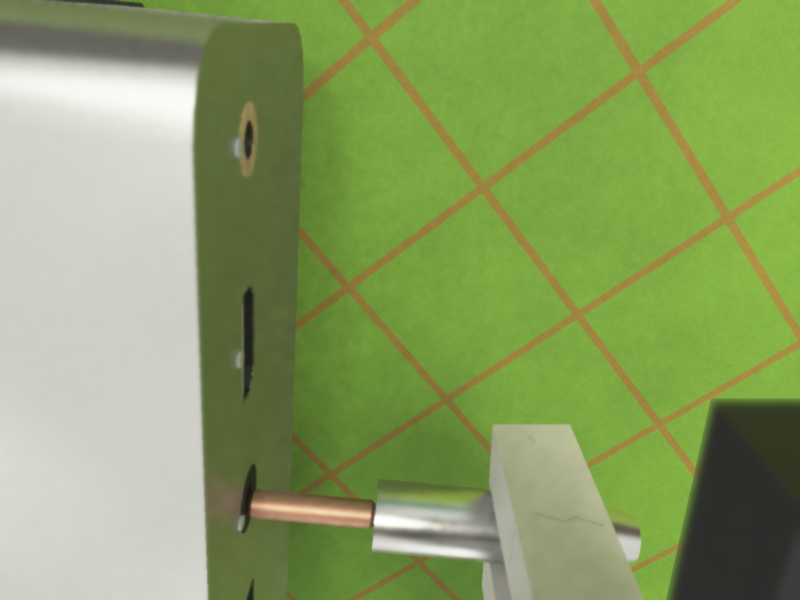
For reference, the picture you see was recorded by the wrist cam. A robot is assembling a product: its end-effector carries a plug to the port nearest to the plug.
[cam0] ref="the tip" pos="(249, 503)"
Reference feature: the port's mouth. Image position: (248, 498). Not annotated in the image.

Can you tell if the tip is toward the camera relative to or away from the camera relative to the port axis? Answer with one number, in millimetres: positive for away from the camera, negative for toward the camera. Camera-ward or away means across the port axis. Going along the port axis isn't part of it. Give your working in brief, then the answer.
Tip at (249, 503), port at (248, 498)
Gap along the axis ≈ 0.2 mm
Pushed straight in, it lands at (248, 503)
Its miss has a component of 0.9 px away from the camera
Scale that way ≈ 1.28 px/mm
Offset = 0.9 / 1.28 = 0.7 mm
Answer: 0.7

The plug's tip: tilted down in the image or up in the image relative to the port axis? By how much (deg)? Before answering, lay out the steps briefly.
Tip at (249, 503)
50 mm back along its center line: (596, 535)
If it were straight, that would be at (596, 535)
The difference has a component of 0.0 px down in the image
At about 7.35 px/mm, that's 0.0 / 7.35 = 0.0 mm
Its tail end leans asin(0.0 / 50) = 0° that way
Answer: 0°
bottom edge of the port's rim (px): (246, 513)
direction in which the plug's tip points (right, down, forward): [-1.00, -0.10, -0.01]
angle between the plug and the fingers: 88°
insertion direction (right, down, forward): [-1.00, -0.10, -0.01]
